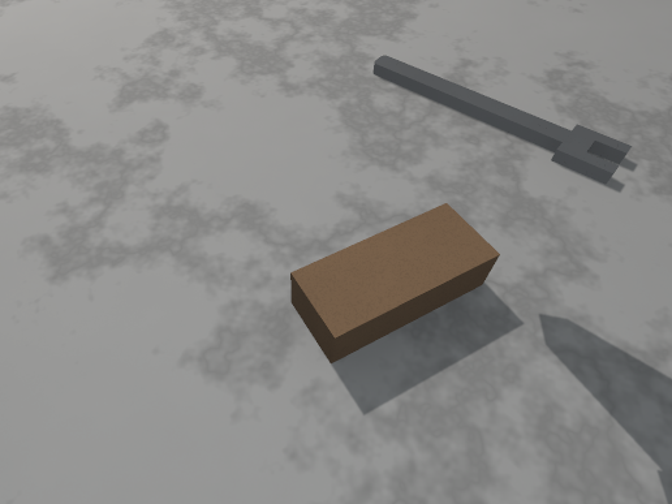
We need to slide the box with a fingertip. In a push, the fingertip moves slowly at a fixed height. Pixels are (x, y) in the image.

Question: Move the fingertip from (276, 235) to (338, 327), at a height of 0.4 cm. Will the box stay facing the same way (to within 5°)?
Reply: No.
